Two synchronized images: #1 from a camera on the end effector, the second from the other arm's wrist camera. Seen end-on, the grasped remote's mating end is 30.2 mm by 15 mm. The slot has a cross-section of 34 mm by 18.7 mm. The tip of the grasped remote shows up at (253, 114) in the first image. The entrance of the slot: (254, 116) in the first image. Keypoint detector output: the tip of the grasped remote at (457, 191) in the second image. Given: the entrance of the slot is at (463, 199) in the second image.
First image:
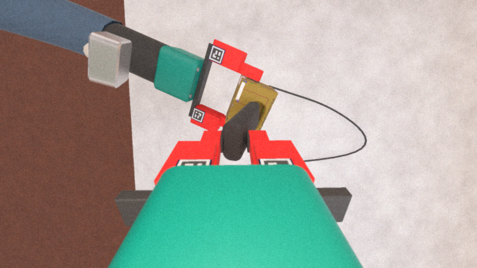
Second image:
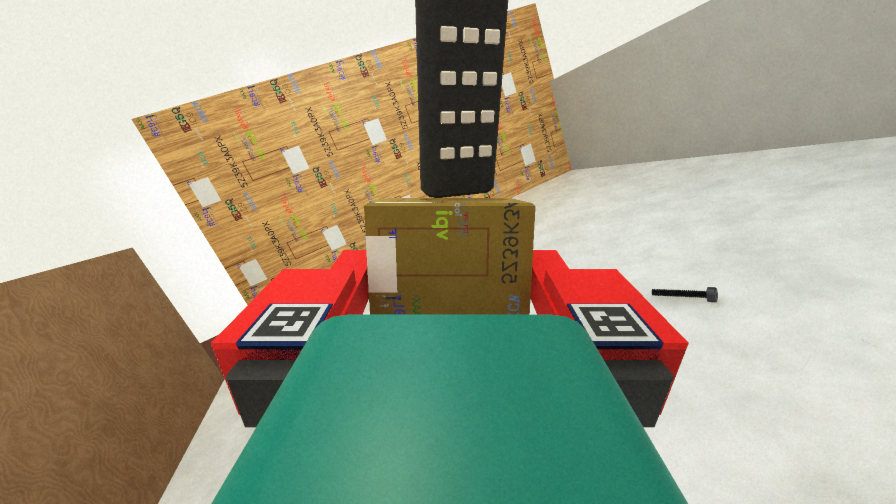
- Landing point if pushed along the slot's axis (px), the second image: (457, 199)
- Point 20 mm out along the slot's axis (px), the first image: (256, 122)

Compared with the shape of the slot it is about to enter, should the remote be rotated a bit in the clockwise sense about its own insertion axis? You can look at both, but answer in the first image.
Yes

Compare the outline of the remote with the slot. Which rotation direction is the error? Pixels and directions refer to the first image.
Counterclockwise
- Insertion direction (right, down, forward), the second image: [0.00, 0.98, 0.21]
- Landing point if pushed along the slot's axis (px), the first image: (252, 113)

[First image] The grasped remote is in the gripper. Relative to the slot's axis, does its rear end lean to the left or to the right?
Left

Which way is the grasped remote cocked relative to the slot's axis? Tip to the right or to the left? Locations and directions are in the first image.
Right

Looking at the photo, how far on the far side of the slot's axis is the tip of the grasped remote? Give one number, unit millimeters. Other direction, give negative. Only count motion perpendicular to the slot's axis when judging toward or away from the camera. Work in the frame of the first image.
-4.0

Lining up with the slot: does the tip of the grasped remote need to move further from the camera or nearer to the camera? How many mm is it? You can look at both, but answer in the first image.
Further, 4.0 mm

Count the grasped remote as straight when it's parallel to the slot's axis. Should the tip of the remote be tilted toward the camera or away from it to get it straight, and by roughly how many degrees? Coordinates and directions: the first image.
Toward the camera, 9.7°

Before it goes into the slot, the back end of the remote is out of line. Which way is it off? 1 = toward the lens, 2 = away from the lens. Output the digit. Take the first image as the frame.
1
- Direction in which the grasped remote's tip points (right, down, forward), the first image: [0.24, -0.35, 0.91]
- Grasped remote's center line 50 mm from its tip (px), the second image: (461, 48)
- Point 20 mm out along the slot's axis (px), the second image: (464, 149)
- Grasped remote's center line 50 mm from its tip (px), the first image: (243, 126)

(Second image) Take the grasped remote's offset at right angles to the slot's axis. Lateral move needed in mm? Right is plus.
2.7 mm

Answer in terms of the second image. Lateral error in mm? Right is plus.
-2.7 mm

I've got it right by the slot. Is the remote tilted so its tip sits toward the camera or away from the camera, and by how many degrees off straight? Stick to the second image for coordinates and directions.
Tip away from the camera, 16.2°

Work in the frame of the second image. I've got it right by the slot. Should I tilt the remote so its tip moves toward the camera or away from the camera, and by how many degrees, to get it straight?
Tip toward the camera, 16.2°
